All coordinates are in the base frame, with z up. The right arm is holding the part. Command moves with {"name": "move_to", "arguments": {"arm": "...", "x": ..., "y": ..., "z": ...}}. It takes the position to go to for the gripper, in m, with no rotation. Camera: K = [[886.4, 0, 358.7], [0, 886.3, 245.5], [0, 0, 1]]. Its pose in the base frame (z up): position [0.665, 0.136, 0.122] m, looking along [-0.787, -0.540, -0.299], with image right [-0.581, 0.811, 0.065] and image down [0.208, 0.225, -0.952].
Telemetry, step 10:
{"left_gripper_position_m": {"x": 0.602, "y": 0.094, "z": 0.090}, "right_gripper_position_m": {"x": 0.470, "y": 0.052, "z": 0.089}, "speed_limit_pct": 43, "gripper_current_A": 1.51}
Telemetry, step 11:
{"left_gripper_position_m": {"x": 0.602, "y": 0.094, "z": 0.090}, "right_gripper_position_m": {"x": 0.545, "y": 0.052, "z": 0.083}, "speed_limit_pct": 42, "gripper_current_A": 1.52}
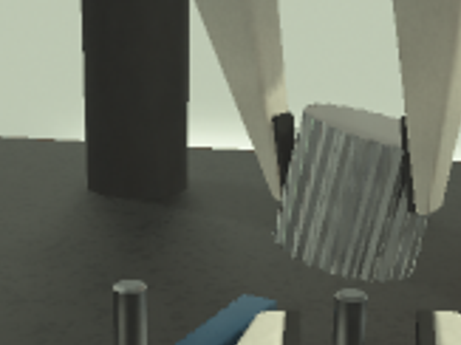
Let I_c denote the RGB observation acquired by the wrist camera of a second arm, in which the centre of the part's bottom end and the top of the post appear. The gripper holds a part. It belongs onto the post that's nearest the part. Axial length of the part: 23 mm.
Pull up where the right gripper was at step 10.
{"x": 0.470, "y": 0.052, "z": 0.089}

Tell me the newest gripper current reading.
1.52 A
